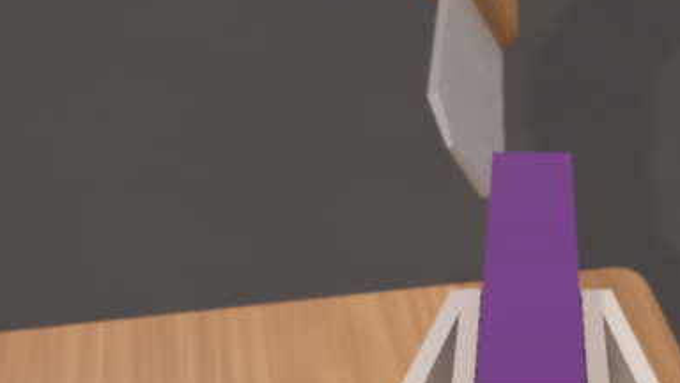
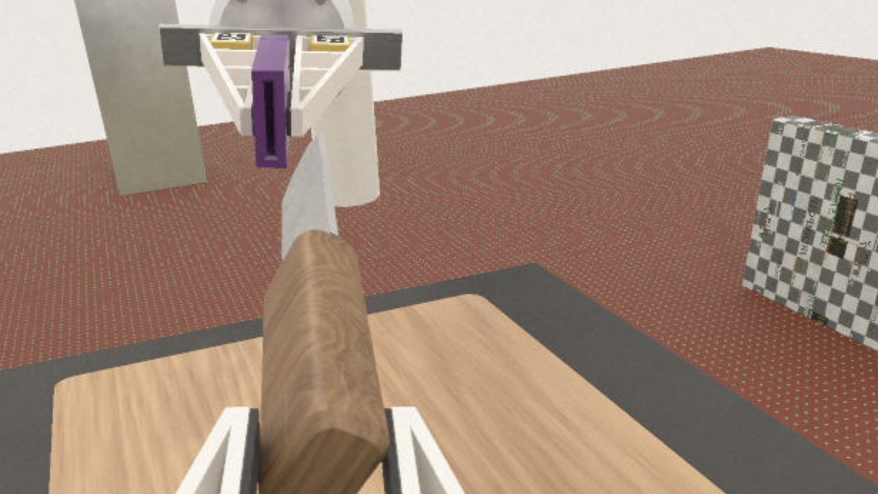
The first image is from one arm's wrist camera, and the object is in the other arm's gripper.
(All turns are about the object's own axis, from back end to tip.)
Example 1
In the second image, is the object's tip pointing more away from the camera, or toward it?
Away
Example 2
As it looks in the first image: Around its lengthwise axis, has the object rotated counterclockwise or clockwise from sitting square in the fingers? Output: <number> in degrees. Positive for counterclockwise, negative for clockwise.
+27.9
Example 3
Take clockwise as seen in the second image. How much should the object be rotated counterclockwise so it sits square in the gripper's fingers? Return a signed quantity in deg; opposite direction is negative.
+27.9
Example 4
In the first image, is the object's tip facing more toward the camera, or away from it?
Toward
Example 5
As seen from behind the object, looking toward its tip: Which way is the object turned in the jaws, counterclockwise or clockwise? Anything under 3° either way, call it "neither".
Clockwise
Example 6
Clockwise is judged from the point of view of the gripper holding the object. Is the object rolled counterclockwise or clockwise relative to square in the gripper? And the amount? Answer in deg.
Clockwise, 27.9°
